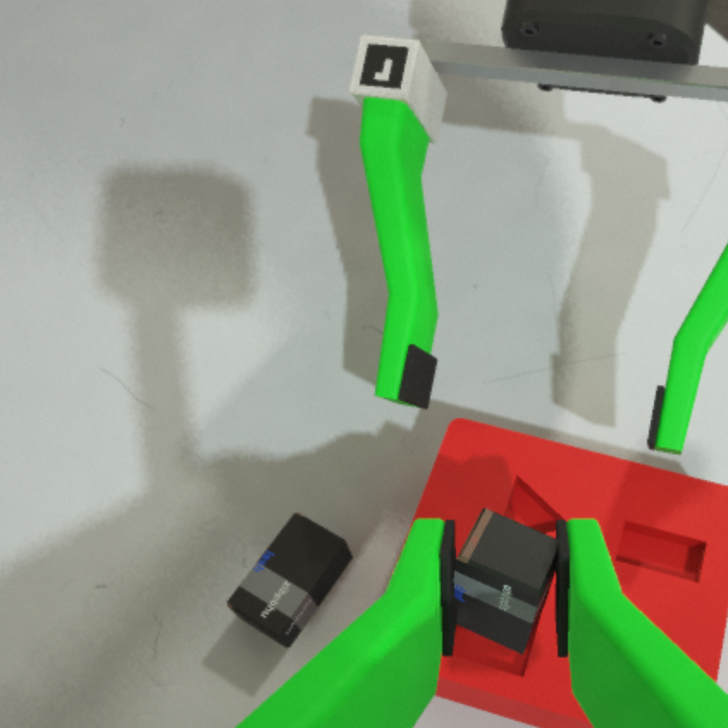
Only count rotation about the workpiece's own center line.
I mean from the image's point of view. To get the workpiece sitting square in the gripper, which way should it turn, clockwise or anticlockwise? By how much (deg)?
anticlockwise, 23 degrees
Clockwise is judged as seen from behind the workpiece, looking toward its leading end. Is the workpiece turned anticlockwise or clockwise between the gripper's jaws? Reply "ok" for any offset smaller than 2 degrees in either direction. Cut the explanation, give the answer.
clockwise
